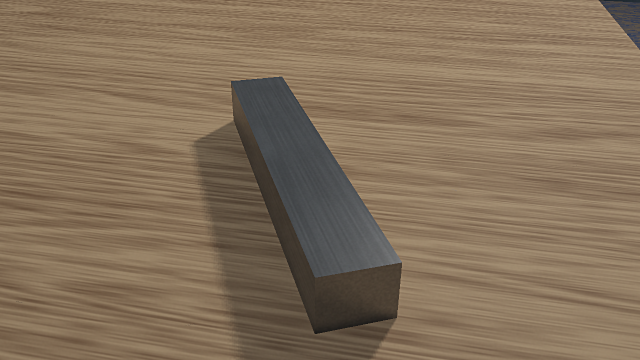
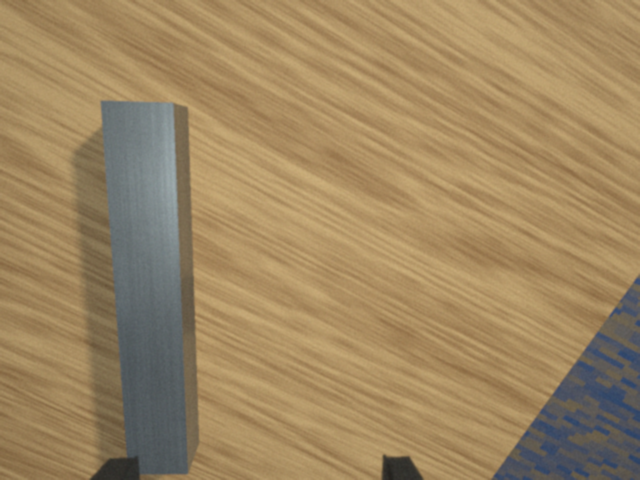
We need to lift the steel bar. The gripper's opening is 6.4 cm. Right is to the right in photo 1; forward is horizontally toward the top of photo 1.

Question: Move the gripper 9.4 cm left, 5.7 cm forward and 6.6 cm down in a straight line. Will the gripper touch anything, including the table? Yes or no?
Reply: No
